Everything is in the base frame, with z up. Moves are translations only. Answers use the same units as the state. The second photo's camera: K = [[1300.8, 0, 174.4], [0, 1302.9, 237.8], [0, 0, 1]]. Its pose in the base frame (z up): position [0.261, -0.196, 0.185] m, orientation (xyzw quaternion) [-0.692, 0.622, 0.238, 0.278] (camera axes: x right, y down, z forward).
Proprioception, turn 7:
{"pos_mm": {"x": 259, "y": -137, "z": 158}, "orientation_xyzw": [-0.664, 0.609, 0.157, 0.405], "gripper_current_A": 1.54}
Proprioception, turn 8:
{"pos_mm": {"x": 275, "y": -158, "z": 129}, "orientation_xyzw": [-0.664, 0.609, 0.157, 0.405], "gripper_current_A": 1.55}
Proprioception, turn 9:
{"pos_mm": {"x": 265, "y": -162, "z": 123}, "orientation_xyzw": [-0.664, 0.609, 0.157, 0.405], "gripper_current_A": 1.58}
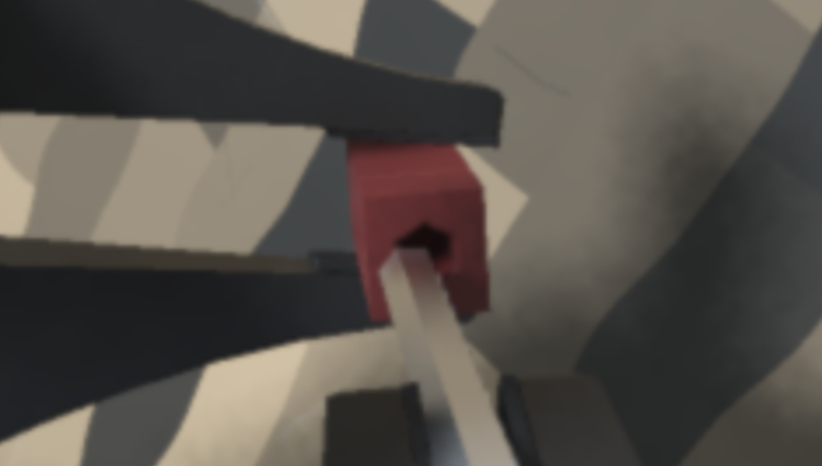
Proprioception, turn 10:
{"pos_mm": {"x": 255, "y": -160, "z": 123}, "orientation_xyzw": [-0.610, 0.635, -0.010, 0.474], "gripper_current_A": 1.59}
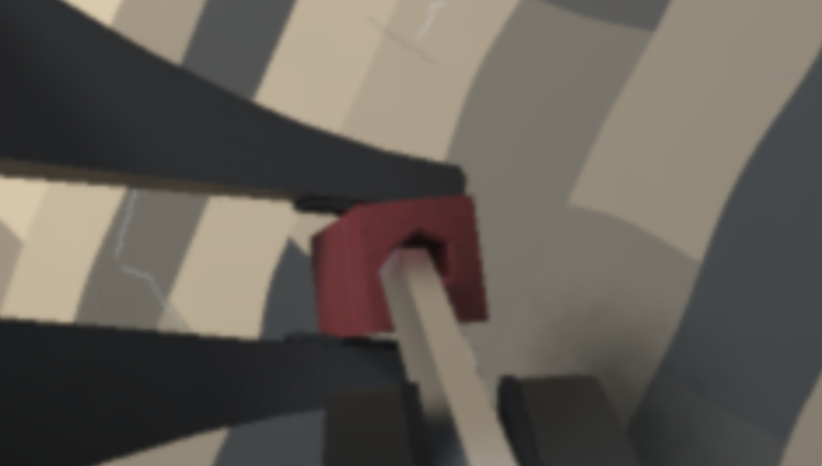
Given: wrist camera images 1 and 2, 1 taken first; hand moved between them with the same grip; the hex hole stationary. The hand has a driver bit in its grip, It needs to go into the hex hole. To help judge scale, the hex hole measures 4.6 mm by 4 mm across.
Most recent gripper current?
1.59 A
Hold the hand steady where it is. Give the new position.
{"x": 255, "y": -160, "z": 123}
